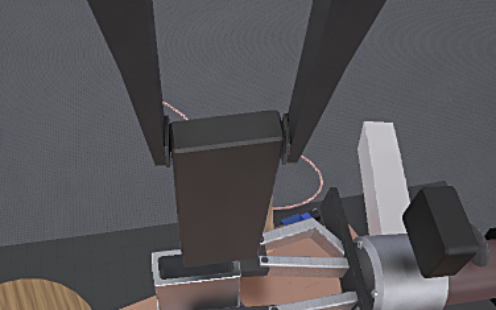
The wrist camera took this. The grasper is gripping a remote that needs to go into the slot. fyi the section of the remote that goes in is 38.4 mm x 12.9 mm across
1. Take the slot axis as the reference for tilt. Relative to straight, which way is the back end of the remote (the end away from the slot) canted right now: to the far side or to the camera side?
Camera side

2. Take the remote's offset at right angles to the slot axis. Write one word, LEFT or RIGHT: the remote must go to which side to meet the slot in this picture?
LEFT

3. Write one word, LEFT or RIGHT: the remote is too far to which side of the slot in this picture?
RIGHT

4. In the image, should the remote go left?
Yes

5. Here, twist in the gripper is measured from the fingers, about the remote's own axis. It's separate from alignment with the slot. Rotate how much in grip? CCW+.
-7.1°

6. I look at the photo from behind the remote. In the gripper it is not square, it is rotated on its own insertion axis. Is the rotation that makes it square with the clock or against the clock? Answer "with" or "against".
with
